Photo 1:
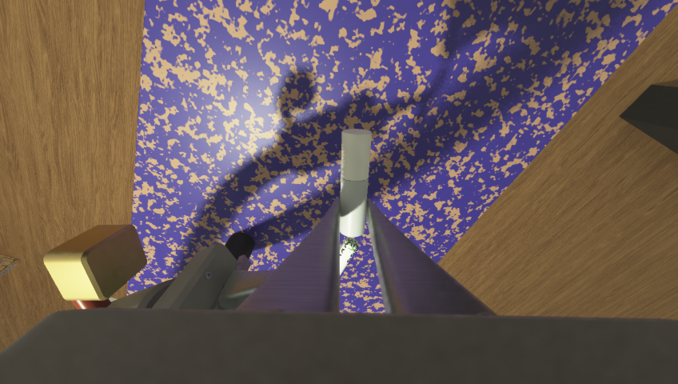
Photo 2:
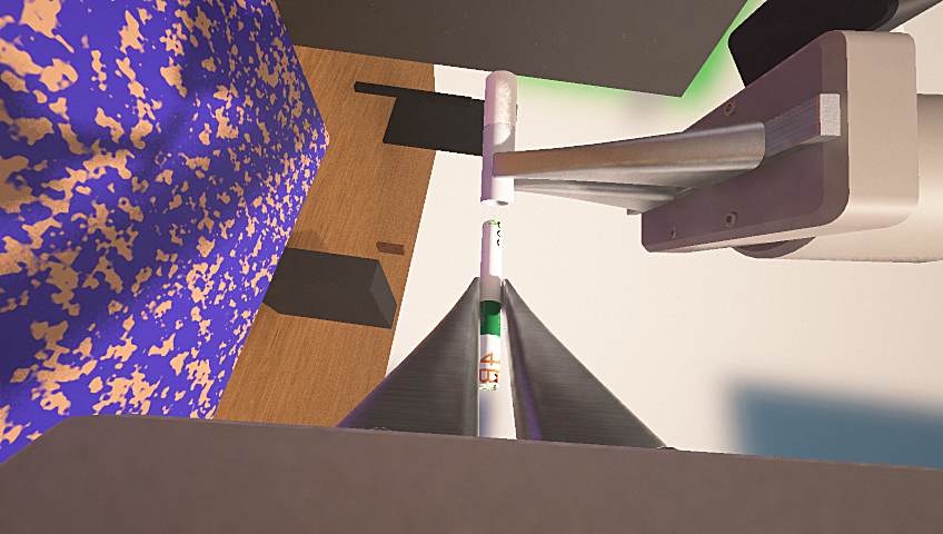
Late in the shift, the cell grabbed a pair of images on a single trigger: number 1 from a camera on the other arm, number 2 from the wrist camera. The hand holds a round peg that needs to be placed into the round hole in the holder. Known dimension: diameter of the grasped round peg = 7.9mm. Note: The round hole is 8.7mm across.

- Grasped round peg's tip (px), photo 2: (492, 223)
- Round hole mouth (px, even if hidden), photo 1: (351, 229)
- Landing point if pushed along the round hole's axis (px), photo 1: (353, 228)

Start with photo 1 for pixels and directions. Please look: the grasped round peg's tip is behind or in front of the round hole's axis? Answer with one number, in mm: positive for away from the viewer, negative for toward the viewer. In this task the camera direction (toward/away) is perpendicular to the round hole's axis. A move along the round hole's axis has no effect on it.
1.4

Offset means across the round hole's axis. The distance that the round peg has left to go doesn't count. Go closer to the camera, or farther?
Closer.
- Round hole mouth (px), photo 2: (496, 203)
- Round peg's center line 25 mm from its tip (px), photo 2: (490, 279)

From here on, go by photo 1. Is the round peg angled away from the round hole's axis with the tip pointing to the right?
Yes

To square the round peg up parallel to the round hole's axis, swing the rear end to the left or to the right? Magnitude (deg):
24° right
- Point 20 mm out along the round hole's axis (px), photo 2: (494, 252)
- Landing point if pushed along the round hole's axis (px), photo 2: (493, 203)
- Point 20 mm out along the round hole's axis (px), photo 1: (350, 260)
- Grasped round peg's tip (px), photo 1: (352, 241)
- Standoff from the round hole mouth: 8.2 mm
